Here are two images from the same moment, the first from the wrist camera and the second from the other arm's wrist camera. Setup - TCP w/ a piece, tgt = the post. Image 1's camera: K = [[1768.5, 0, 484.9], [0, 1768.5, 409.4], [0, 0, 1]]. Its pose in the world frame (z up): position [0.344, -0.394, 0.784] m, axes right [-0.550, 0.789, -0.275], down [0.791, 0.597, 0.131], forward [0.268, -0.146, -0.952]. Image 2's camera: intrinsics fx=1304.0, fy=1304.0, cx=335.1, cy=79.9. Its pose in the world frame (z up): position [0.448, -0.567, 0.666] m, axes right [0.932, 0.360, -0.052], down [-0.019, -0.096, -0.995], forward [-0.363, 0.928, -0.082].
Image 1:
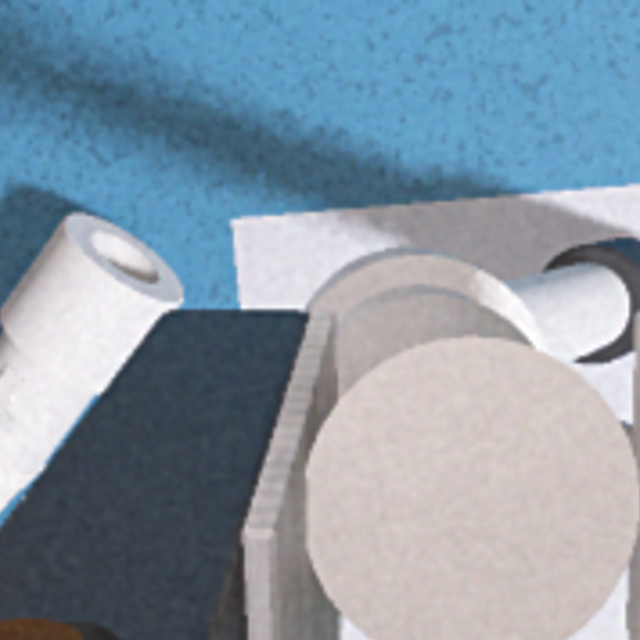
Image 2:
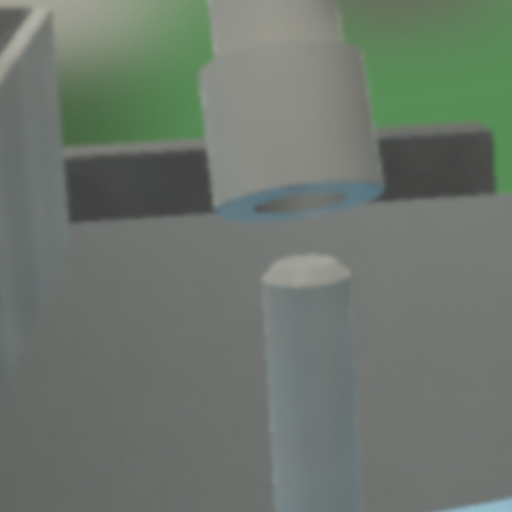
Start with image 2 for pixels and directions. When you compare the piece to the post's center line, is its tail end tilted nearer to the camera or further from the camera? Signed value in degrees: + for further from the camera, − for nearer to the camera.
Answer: 21

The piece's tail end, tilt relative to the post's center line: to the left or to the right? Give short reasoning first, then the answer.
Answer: Leading end at [300, 203]
20 mm back along its center line: [278, 47]
If it were straight, that would be at [291, 38]
The difference has a component of 12.9 px to the left
At about 8.17 px/mm, that's 12.9 / 8.17 = 1.6 mm
Its tail end leans asin(1.6 / 20) = 5° that way, so its leading end points to the right
=> left
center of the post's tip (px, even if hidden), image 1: [432, 359]
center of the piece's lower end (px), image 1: [408, 365]
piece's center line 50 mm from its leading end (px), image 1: [449, 454]
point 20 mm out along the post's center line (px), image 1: [356, 385]
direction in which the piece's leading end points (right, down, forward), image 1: [-0.09, -0.13, 0.99]
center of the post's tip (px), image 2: [305, 261]
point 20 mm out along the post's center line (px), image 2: [296, 98]
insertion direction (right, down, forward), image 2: [0.05, 1.00, 0.08]
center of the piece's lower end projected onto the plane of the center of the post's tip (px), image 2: [303, 261]
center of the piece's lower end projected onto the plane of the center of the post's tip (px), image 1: [433, 356]
